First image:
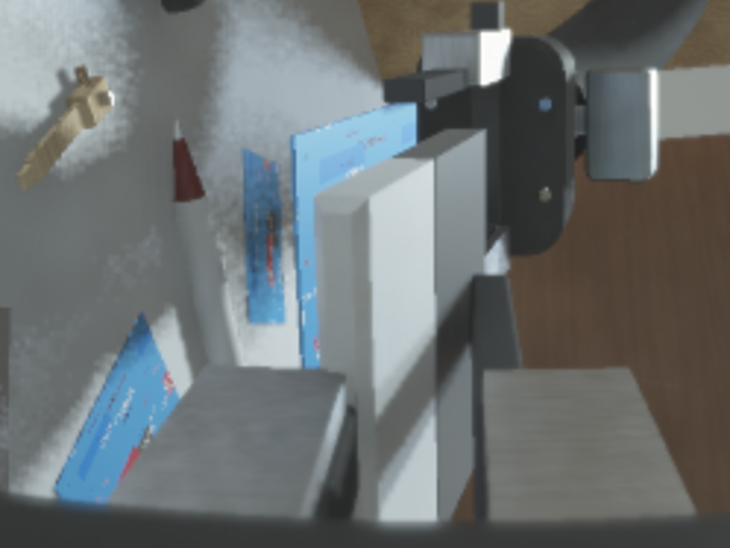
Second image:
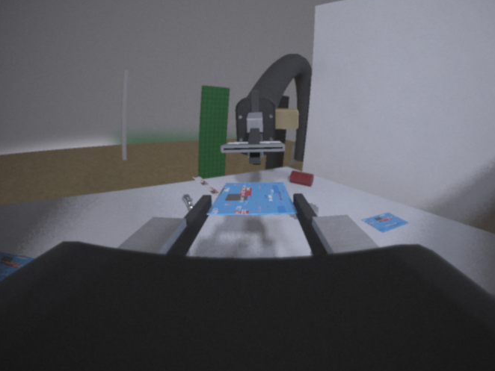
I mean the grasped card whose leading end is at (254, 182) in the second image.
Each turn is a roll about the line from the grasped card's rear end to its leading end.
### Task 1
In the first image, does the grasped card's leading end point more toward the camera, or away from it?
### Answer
Toward
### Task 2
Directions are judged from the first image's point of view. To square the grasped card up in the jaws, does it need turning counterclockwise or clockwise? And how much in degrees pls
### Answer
0.0 degrees
